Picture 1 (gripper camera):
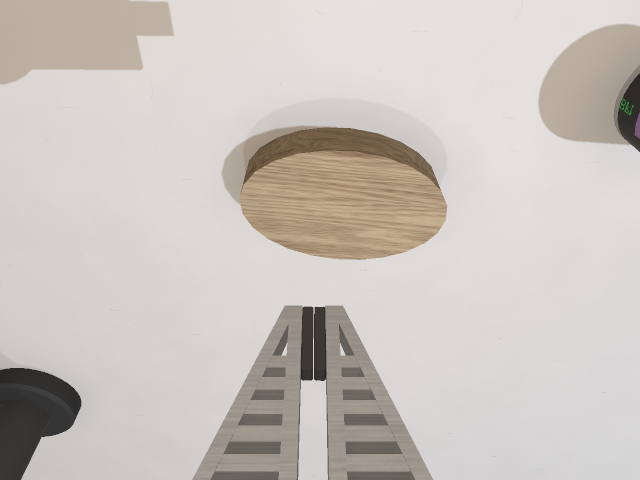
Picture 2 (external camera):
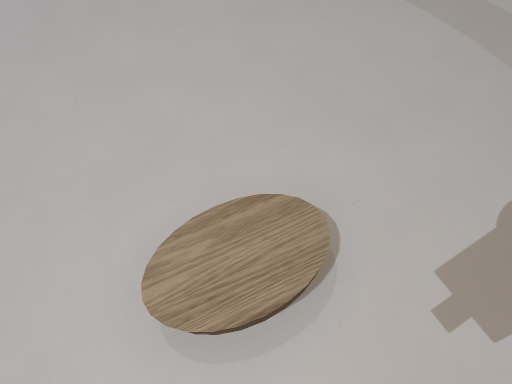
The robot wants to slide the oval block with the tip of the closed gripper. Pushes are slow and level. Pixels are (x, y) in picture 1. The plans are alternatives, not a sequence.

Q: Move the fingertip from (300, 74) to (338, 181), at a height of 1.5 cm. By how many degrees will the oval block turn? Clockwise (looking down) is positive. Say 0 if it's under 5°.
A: 0

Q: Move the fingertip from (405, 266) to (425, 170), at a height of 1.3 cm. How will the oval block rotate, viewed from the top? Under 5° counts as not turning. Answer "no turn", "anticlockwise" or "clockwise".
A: anticlockwise

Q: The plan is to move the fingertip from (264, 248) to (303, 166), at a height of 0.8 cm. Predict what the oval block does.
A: It slides, and turns clockwise by about 30° (seen from above).

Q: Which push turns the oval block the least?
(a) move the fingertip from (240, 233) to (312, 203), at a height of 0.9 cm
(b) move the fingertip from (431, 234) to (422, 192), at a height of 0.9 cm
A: (a)

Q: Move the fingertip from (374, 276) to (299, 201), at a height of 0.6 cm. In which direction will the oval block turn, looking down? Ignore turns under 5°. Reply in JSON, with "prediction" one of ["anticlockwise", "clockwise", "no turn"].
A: {"prediction": "clockwise"}

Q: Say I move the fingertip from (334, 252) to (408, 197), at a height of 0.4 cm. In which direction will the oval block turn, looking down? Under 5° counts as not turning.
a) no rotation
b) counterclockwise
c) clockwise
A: b
